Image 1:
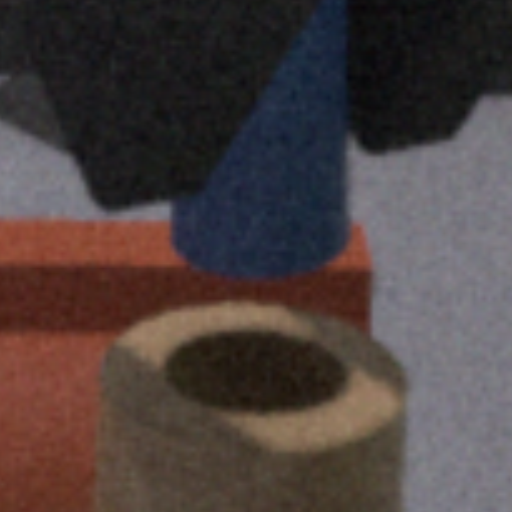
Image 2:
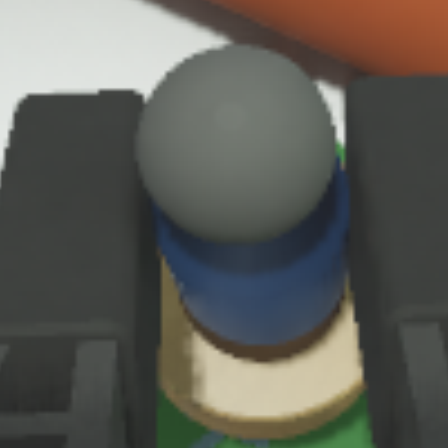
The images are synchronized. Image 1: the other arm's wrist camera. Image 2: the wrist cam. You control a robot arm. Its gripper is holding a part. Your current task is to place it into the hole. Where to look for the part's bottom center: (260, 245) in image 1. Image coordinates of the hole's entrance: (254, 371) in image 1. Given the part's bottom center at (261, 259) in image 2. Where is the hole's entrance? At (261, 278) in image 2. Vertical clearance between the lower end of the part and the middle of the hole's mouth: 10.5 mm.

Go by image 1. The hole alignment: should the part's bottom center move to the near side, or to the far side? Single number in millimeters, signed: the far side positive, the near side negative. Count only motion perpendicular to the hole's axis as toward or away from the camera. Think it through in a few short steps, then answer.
Bottom at (260, 245), hole at (254, 371)
Gap along the axis ≈ 10.5 mm
Pushed straight in, it lands at (254, 371)
Its miss has a component of 0.1 px to the near side
Scale that way ≈ 5.84 px/mm
Offset = 0.1 / 5.84 = 0.0 mm
Answer: 0.0

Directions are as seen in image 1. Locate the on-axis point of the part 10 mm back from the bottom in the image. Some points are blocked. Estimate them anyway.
(257, 121)

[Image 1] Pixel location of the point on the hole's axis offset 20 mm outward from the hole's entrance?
(265, 129)

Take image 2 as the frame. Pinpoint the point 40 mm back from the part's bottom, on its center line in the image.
(230, 116)

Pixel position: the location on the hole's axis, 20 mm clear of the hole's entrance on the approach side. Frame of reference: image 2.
(260, 239)

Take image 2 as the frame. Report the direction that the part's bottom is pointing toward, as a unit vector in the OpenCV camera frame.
[0.03, 0.35, 0.94]

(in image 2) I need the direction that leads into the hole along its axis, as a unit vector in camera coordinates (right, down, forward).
[-0.01, 0.29, 0.96]

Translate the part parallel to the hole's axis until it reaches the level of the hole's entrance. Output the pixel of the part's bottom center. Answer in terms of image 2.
(262, 278)

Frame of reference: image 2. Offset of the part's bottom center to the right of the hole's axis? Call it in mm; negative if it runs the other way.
0.0
